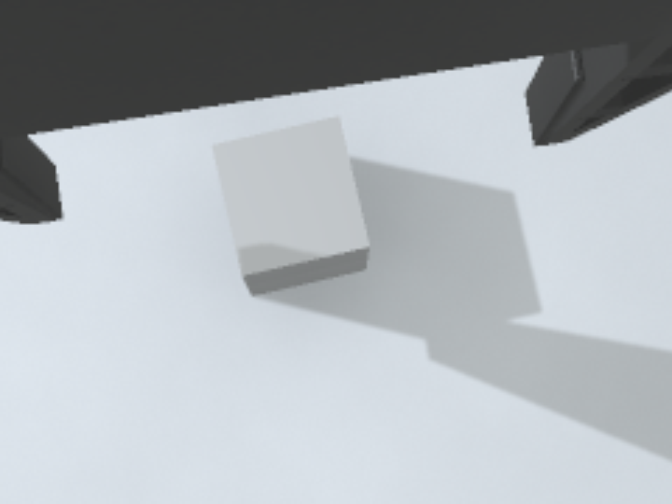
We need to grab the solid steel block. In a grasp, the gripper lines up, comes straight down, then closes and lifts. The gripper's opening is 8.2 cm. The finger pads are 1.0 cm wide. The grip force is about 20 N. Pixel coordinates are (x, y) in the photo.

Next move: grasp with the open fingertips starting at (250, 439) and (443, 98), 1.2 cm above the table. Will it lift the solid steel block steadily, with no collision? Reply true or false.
false
